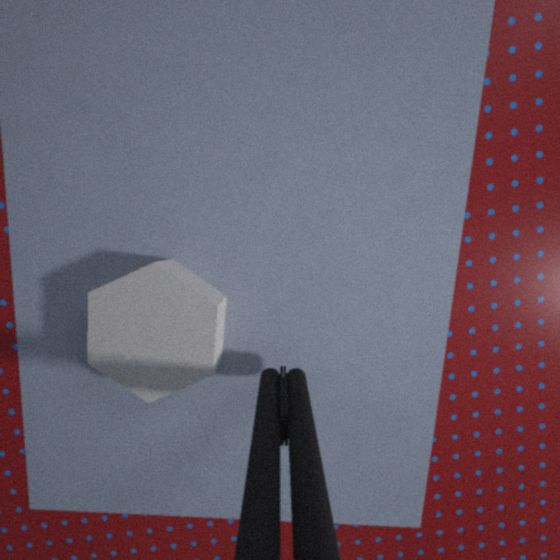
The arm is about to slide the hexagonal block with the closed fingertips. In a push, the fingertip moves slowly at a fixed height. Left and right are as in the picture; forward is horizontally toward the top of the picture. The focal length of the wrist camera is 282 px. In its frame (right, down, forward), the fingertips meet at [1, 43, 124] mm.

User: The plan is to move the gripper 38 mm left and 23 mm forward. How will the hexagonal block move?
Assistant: It slides, and turns counterclockwise by about 10° (seen from above).
